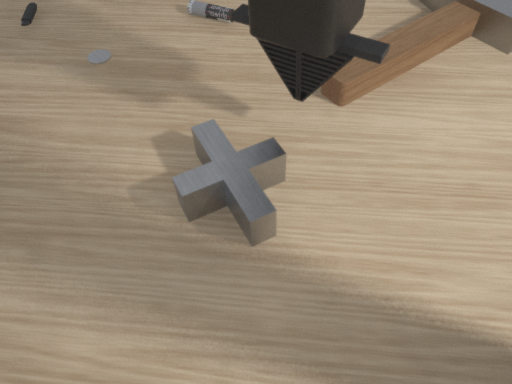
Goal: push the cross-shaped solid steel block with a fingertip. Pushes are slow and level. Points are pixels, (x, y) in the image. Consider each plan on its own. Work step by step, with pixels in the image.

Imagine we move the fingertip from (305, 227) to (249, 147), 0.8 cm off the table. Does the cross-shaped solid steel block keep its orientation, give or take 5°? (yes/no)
Center of mass: (231, 179)
Looking along the push, its line passes 2.7 cm right of the center of mass.
Pushing on the right turns it counterclockwise.
Answer: no

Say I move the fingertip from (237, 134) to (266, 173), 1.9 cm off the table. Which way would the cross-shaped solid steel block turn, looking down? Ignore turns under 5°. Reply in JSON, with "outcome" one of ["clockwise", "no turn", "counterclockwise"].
Center of mass: (231, 179)
Looking along the push, its line passes 2.1 cm left of the center of mass.
Pushing on the left turns it clockwise.
Answer: {"outcome": "clockwise"}
